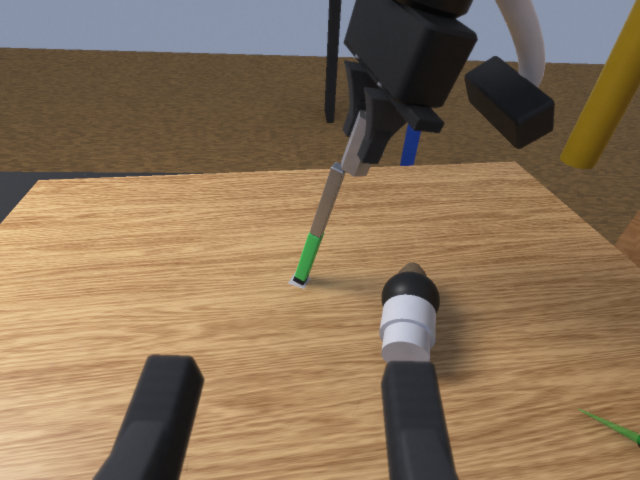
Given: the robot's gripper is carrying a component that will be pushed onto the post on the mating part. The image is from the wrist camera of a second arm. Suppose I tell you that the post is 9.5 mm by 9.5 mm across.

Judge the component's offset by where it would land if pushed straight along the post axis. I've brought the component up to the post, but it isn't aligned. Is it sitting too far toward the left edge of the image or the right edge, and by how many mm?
The right edge, 9 mm

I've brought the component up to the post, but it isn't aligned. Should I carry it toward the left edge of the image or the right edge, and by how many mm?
The left edge, 9 mm

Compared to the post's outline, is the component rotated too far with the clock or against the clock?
against
